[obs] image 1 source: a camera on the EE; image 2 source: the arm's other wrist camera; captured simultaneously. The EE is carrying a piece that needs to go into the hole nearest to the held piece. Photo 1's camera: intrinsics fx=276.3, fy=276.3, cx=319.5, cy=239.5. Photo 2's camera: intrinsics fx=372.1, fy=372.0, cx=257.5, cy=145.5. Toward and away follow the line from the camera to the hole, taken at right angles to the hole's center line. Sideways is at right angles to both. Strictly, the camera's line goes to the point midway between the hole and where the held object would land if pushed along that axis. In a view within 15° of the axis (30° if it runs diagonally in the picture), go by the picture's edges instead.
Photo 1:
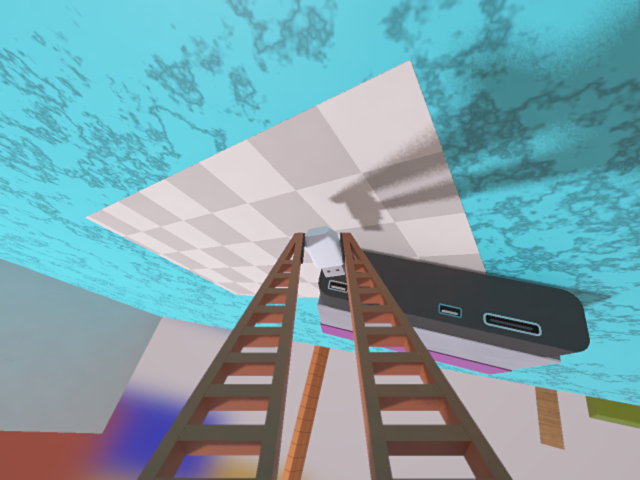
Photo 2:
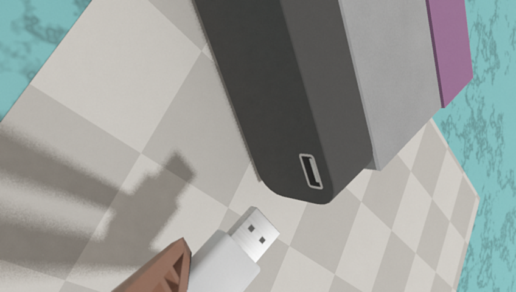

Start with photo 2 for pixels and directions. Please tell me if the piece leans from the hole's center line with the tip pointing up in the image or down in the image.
Up
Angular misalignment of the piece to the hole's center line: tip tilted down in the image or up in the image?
Up
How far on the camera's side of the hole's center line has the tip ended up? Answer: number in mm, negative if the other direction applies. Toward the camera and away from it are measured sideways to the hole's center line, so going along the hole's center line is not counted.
0
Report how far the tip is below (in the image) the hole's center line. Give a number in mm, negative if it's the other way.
2
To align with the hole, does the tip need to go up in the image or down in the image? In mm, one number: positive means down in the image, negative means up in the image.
-2
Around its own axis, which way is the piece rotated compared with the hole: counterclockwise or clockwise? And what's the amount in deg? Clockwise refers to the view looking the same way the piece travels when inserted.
Counterclockwise, 15°
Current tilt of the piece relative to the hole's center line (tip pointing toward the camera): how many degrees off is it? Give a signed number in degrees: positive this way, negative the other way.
17
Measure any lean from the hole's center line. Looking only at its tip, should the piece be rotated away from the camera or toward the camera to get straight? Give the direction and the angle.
Away from the camera, 17°
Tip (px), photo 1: (335, 273)
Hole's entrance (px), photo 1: (338, 286)
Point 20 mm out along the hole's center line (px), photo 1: (338, 275)
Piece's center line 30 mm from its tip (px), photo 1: (321, 240)
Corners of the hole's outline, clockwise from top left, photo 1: (330, 281), (348, 284), (346, 291), (328, 287)
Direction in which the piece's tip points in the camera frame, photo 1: [0.28, 0.65, 0.71]
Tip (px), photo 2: (265, 219)
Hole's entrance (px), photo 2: (311, 171)
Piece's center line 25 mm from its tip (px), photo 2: (209, 283)
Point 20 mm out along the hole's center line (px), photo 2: (274, 202)
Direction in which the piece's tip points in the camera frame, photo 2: [0.66, -0.68, 0.33]
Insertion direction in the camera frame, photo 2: [0.67, -0.47, 0.57]
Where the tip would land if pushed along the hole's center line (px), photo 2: (315, 175)
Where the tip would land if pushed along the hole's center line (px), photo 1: (336, 288)
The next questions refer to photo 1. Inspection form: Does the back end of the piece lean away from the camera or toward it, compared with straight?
The back end leans 13° away from the camera.
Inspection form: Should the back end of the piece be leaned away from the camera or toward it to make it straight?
The back end should be leaned 13° toward the camera.
